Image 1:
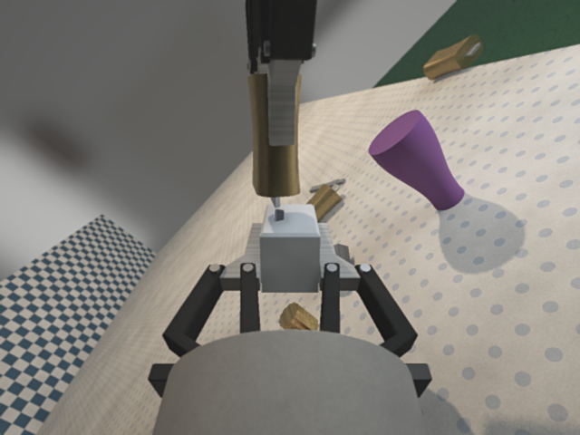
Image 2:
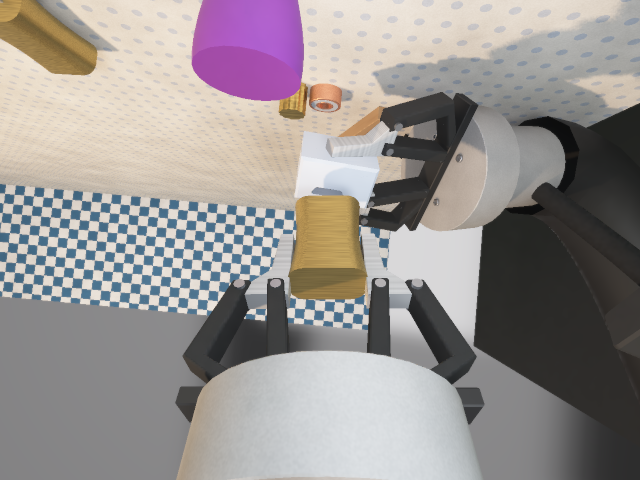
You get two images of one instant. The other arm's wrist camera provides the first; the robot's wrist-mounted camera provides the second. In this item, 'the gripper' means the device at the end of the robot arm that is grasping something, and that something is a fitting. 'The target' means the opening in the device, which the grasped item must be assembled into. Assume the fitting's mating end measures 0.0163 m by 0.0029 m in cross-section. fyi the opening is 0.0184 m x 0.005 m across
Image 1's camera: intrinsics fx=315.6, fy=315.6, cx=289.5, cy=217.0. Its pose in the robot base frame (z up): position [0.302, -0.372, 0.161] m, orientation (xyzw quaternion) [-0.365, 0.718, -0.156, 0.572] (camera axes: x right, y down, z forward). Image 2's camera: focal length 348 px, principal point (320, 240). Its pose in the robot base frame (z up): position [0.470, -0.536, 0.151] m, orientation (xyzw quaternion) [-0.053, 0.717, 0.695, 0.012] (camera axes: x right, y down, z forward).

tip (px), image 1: (275, 203)
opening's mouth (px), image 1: (278, 214)
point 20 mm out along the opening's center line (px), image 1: (278, 177)
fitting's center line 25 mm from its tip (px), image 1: (274, 154)
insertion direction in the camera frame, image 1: [0.00, 0.93, 0.36]
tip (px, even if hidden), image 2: (327, 202)
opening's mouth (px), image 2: (327, 192)
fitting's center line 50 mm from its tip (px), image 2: (327, 267)
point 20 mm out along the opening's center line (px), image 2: (328, 214)
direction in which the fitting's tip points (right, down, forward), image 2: [0.01, -0.68, 0.73]
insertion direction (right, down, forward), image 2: [0.01, -0.68, 0.73]
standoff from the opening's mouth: 6 mm
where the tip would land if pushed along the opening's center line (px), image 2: (327, 195)
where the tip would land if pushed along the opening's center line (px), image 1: (275, 214)
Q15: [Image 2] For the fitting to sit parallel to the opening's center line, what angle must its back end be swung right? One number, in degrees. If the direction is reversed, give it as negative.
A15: 0
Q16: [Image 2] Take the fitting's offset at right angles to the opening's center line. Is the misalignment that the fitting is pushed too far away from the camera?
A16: Yes
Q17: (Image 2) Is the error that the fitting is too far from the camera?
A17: Yes
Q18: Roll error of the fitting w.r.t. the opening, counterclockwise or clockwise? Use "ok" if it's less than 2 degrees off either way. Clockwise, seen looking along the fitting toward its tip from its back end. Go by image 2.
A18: counterclockwise
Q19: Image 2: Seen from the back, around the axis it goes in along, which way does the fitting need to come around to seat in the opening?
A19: Clockwise
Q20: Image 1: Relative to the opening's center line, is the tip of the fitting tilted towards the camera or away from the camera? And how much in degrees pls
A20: 0 degrees
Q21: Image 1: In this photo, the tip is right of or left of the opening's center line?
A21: left
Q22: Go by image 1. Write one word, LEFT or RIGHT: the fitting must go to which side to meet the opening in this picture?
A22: RIGHT
